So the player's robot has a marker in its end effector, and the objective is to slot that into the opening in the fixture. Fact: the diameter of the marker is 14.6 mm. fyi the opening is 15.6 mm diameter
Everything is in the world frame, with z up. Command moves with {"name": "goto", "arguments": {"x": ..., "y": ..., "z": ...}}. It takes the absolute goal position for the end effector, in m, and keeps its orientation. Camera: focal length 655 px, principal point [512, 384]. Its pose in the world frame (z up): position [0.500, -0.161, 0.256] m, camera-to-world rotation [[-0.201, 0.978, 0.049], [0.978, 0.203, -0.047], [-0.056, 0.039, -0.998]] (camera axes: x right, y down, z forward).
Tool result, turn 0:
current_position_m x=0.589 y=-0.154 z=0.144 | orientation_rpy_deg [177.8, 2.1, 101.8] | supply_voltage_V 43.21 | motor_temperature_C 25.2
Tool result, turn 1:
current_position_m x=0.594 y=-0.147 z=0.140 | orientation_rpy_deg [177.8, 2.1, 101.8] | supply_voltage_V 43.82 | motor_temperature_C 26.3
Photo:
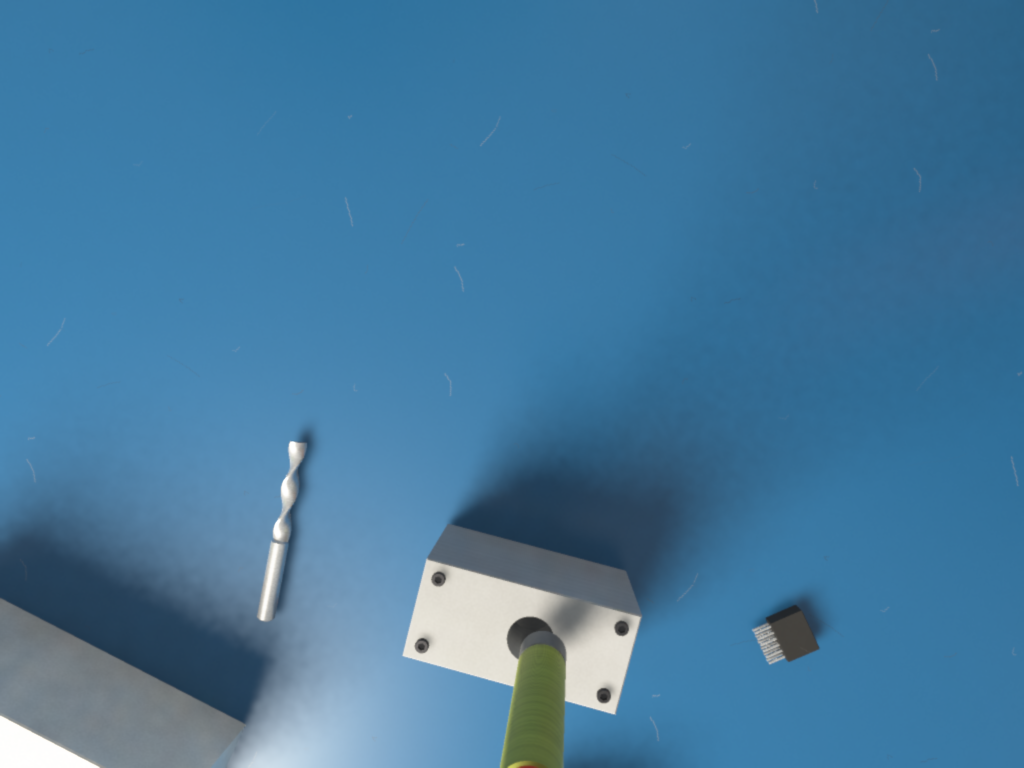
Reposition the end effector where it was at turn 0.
{"name": "goto", "arguments": {"x": 0.589, "y": -0.154, "z": 0.144}}

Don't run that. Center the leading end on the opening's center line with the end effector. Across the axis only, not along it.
{"name": "goto", "arguments": {"x": 0.594, "y": -0.151, "z": 0.140}}

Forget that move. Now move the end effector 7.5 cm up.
{"name": "goto", "arguments": {"x": 0.594, "y": -0.147, "z": 0.215}}
